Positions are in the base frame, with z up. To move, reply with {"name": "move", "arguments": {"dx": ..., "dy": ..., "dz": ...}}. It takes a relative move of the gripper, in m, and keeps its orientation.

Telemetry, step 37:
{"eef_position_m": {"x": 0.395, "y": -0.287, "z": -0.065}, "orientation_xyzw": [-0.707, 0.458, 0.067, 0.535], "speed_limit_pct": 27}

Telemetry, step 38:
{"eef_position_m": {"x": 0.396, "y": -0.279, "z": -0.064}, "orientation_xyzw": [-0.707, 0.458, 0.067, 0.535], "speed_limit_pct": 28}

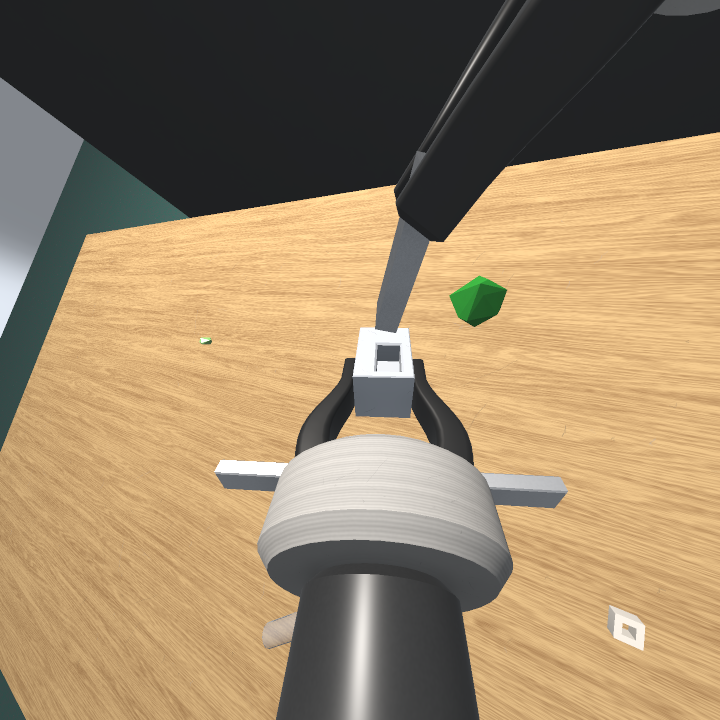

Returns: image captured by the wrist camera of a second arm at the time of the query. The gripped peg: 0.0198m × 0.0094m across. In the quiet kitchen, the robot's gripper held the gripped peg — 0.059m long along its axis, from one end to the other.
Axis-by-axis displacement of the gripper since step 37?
{"x": 0.001, "y": 0.008, "z": 0.001}
